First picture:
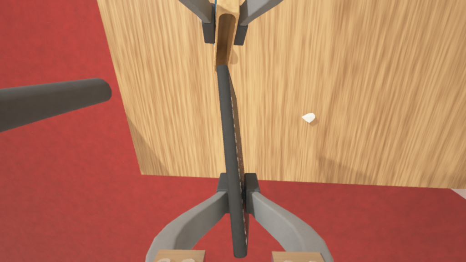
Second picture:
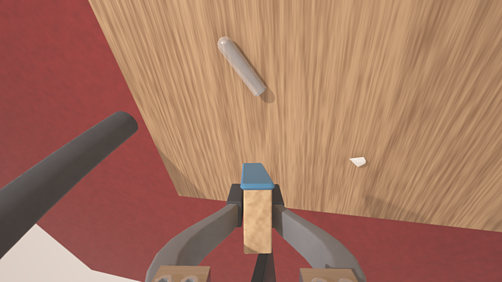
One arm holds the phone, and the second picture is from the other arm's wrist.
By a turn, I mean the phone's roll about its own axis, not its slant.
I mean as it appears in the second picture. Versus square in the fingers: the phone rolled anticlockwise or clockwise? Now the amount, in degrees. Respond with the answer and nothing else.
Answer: 5° clockwise
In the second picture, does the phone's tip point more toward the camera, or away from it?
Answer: Toward
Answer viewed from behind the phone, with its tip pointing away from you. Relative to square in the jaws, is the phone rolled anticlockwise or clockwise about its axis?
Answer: Anticlockwise
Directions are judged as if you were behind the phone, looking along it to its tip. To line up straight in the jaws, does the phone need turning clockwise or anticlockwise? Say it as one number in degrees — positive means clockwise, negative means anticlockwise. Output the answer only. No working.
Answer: 5
